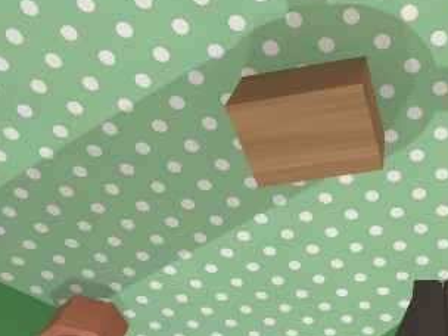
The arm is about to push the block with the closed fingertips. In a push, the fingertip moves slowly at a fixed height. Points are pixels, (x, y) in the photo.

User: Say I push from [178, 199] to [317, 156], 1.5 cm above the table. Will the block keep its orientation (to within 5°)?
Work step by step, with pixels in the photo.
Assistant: In the photo, it goes mostly right.
The center of mass is at [311, 122].
The push's line passes below the center of mass.
Pushing right, below the center of mass, turns it counterclockwise.
Answer: No.
